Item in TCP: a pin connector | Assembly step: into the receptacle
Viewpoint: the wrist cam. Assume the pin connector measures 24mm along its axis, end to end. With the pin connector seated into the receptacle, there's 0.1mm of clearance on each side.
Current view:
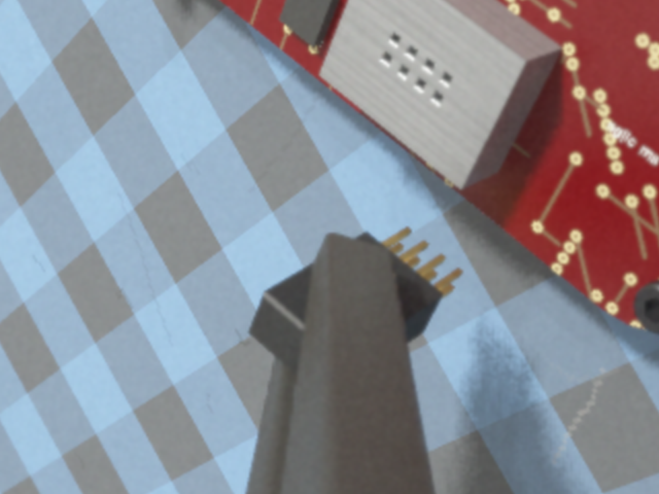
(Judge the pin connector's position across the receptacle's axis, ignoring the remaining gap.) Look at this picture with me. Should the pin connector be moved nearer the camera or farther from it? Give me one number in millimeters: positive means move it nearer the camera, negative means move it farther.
+8.4 mm
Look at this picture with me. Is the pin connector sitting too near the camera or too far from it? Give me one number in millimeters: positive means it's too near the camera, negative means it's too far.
-8.4 mm
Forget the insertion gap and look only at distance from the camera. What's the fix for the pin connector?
Move it toward the camera.
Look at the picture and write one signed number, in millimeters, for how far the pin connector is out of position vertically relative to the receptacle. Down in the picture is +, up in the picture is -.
+19.9 mm
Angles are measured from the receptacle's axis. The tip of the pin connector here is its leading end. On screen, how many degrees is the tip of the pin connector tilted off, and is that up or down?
4°, up
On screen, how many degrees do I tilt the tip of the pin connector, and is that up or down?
4°, down
